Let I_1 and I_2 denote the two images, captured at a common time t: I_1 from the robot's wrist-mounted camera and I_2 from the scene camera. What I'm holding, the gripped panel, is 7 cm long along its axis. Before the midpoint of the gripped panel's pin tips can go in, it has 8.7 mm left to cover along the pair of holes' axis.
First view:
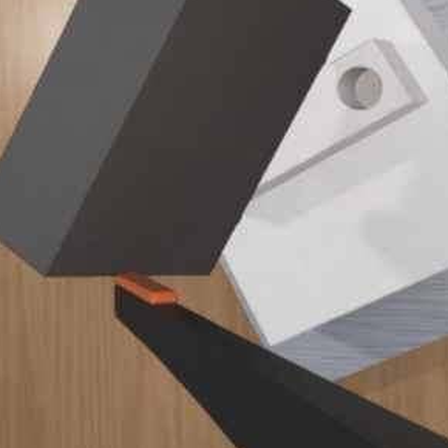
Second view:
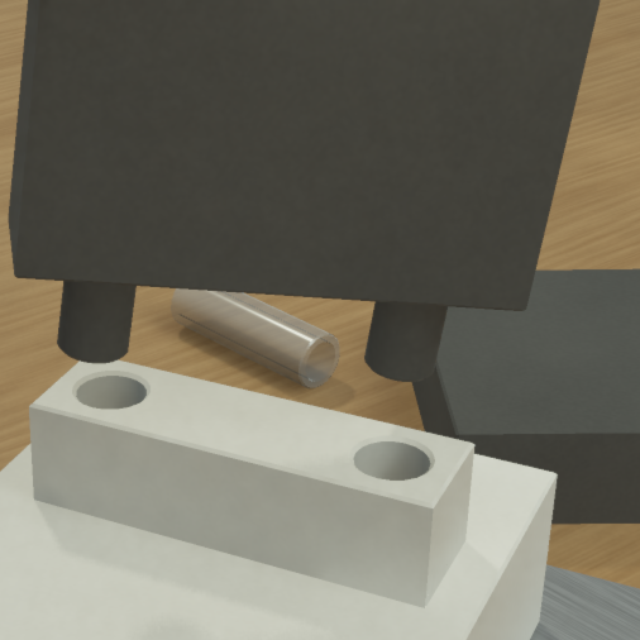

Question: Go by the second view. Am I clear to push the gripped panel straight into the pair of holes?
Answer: No. Tilt the gripped panel's tail end 7° left and 4° closer to the camera, pivoting on its leading end. Twist it 33° clockwise, as seen from its tail end. Then guide it straight in.
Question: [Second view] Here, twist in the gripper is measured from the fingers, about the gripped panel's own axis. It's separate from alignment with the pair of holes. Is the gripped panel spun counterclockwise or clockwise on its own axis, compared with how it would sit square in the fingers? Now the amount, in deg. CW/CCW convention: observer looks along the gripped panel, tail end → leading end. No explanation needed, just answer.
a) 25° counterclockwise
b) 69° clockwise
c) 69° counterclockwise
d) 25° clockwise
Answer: d
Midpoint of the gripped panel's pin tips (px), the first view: x=266, y=133
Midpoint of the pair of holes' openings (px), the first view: x=283, y=132
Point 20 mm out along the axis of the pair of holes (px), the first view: x=244, y=134
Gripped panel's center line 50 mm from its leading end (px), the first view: x=153, y=97
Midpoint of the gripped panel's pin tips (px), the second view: x=247, y=359
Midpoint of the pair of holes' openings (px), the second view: x=246, y=422
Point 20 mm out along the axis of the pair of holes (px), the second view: x=249, y=274
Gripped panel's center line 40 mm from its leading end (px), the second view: x=300, y=30
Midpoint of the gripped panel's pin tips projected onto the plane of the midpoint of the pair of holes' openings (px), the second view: x=246, y=422
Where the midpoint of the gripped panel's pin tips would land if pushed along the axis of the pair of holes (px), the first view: x=282, y=132
